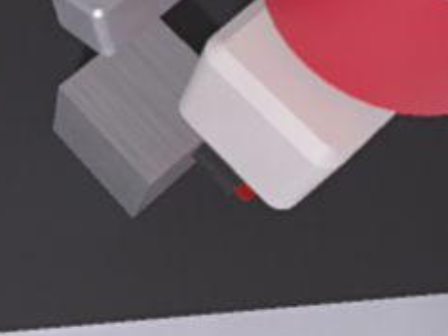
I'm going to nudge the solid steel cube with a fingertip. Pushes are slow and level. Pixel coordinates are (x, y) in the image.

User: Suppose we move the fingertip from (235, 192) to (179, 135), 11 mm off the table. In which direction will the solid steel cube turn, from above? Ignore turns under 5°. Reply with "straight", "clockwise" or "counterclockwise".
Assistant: counterclockwise
